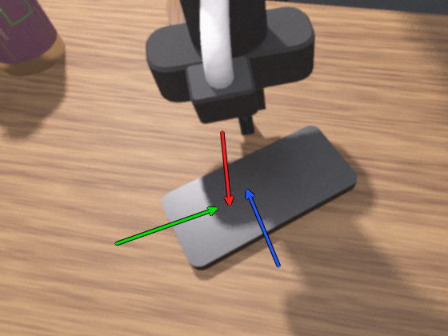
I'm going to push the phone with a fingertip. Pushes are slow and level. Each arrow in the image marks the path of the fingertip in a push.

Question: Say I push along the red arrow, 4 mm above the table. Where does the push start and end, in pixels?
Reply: From [222, 132] to [229, 203]

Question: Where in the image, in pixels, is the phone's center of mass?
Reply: [261, 191]

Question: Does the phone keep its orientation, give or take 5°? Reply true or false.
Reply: false
